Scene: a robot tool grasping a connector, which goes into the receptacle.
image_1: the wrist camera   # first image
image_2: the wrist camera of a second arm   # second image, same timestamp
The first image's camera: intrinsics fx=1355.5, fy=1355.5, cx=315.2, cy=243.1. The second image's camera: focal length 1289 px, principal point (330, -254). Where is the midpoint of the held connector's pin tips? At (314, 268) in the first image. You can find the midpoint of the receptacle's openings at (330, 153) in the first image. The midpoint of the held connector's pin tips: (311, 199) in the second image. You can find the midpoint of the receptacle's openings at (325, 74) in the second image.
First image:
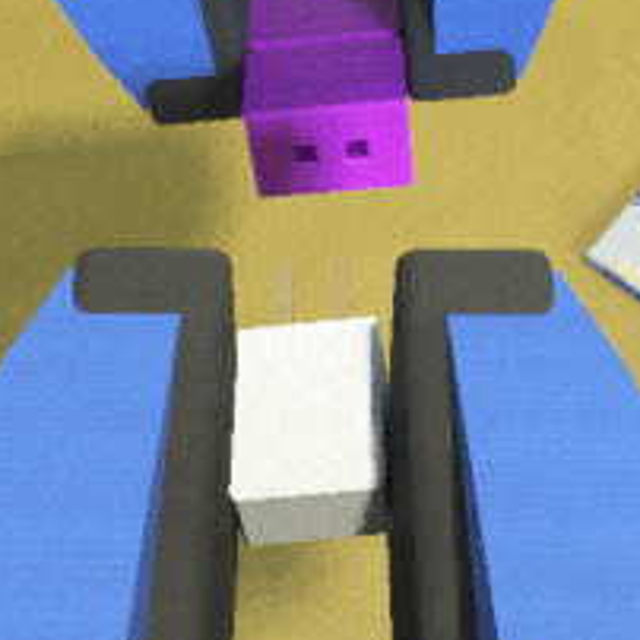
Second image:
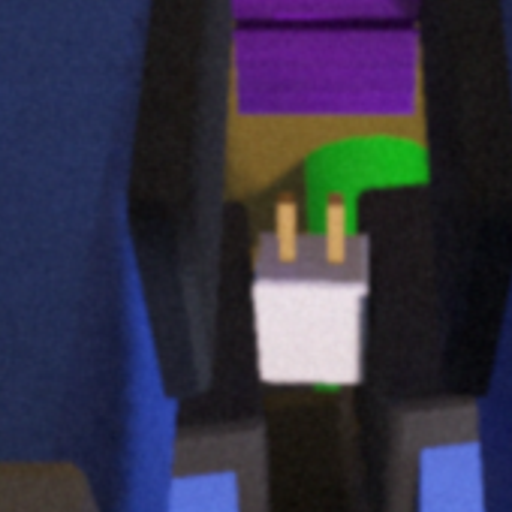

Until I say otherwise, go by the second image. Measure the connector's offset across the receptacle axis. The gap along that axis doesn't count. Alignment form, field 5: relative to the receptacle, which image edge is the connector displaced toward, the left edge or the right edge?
Left edge
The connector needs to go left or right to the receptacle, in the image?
Right
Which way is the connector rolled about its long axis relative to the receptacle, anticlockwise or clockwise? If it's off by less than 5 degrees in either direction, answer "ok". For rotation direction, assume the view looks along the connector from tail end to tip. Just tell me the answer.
ok
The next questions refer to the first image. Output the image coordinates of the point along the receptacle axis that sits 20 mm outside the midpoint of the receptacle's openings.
(332, 371)
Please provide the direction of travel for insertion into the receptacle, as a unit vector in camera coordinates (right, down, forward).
[0.00, -0.67, 0.74]
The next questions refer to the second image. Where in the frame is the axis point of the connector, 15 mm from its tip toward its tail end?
(312, 328)
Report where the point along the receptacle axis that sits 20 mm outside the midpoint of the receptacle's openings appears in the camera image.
(326, 266)
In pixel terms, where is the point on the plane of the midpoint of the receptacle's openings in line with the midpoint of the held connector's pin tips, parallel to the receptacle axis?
(310, 79)
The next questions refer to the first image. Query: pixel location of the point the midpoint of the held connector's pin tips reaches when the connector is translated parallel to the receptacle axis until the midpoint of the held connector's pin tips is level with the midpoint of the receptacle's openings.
(314, 149)
